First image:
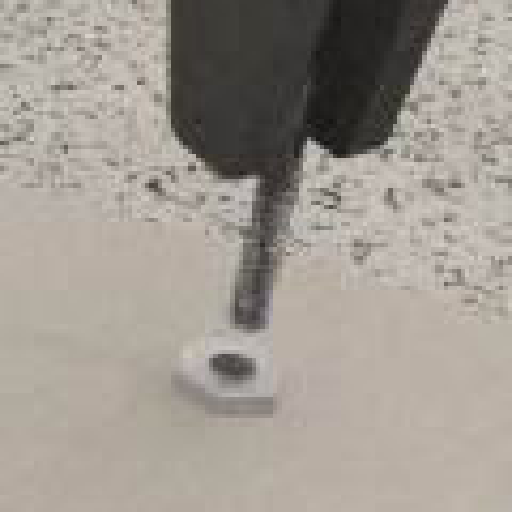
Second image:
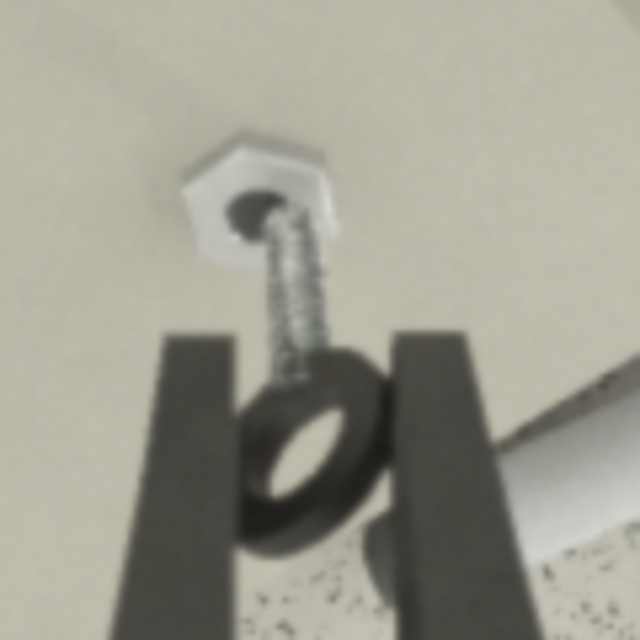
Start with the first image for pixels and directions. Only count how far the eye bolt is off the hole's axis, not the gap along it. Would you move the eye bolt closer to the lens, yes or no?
Yes
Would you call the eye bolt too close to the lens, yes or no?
No
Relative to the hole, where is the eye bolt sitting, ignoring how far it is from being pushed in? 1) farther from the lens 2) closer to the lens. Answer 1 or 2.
1
